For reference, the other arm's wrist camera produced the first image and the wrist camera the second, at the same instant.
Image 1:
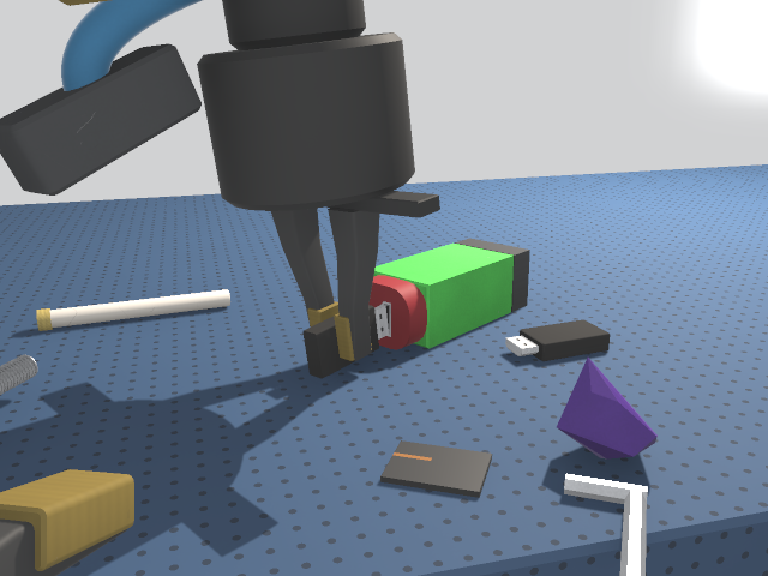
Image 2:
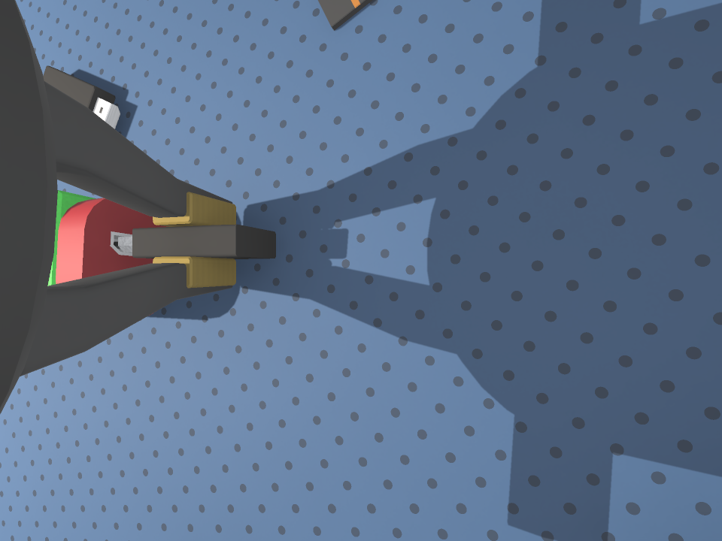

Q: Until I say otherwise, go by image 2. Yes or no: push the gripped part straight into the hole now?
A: No. Tilt the gripped part's tail end 5 degrees nearer to the camera, pivoting on its tip. Twist it 3 degrees clockwise, as seen from its tail end. Then guide it straight in.
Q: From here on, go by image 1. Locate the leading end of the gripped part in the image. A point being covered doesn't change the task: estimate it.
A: (384, 318)
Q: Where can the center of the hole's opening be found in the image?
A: (385, 318)
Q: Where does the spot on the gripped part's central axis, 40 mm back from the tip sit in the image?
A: (319, 351)
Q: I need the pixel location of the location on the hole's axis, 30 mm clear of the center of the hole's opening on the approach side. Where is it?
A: (337, 336)
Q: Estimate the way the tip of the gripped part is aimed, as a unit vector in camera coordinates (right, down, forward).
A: [0.68, -0.31, 0.66]
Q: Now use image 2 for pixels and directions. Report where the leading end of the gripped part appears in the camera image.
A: (137, 245)
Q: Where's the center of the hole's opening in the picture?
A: (135, 245)
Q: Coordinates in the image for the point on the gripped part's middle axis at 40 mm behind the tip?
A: (245, 243)
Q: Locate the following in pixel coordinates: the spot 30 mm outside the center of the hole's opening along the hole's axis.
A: (207, 242)
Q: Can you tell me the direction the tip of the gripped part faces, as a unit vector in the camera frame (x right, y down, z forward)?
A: [-0.96, 0.00, 0.29]
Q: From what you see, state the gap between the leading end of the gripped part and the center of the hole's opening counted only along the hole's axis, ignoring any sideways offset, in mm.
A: 1 mm
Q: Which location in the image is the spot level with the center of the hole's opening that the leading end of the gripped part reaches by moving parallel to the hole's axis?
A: (135, 245)
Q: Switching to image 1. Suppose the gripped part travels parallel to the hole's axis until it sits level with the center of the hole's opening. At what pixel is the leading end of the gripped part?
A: (385, 318)
